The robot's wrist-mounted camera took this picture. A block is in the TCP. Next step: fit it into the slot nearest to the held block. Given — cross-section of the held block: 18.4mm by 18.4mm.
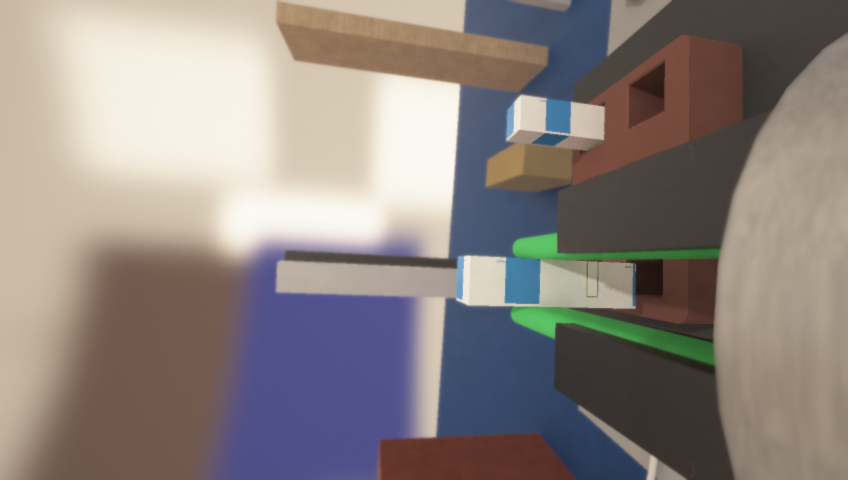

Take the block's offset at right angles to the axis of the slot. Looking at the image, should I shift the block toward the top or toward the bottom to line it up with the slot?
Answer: Shift it toward the top of the image.
